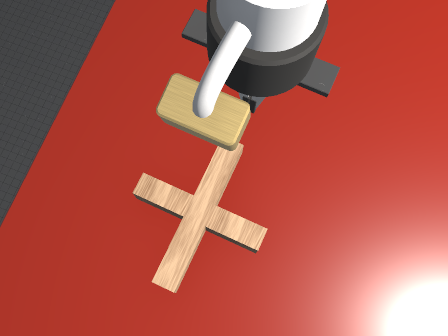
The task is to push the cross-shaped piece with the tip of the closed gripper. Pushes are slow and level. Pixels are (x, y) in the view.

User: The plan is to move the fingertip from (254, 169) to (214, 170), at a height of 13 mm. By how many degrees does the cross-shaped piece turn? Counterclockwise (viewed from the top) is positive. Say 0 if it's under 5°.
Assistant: 17
